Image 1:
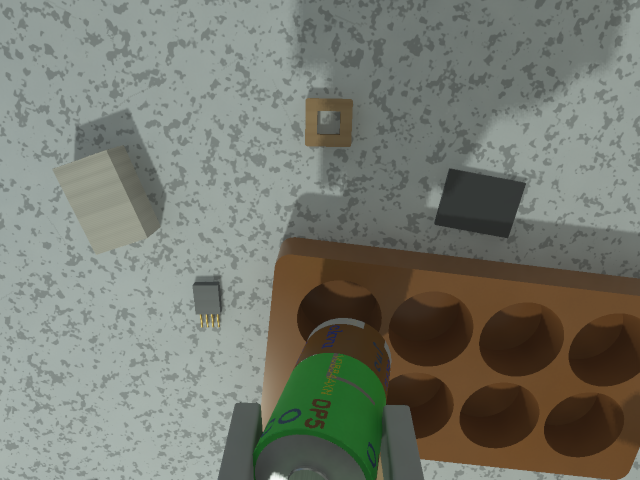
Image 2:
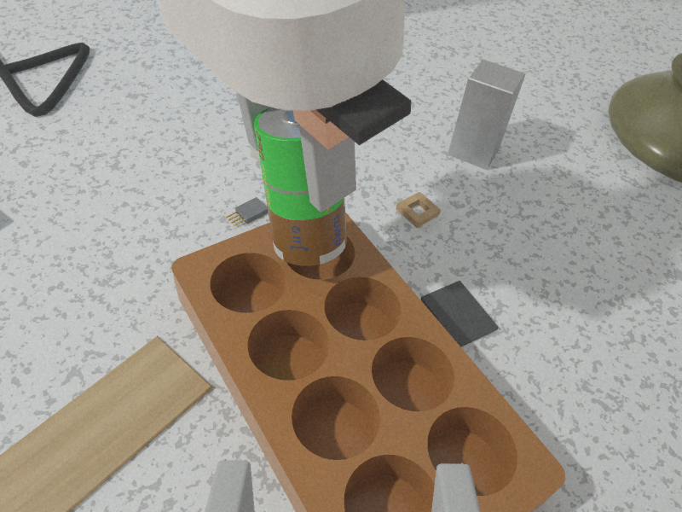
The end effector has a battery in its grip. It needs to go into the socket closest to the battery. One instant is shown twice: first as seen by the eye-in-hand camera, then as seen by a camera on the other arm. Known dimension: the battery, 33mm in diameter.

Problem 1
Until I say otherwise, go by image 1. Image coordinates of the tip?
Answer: [347, 356]
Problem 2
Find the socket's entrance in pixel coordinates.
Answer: [339, 319]
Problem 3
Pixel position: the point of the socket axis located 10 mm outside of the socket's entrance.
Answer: [340, 331]
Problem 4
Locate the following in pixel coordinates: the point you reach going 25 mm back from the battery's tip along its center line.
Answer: [335, 397]
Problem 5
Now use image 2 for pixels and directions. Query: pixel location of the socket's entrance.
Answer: [319, 251]
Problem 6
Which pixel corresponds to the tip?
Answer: [310, 242]
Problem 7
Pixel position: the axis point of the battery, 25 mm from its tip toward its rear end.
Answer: [305, 196]
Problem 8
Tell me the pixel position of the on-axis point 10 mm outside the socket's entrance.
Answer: [320, 237]
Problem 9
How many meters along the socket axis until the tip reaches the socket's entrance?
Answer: 0.0145 m
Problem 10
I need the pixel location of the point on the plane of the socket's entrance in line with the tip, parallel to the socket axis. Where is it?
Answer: [309, 262]
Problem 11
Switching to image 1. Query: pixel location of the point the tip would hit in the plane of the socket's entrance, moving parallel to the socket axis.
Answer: [346, 337]
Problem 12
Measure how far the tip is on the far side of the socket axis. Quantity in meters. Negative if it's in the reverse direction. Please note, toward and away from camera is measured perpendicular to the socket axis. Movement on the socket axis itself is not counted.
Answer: +0.0084
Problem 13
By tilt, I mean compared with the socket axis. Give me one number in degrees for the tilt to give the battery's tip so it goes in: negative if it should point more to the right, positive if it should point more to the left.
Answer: +12°
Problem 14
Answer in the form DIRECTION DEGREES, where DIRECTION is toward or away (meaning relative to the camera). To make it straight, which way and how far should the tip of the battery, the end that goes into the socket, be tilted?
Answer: toward 2
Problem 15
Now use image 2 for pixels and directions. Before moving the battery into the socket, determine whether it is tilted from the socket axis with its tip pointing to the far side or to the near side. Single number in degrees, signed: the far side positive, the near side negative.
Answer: -9
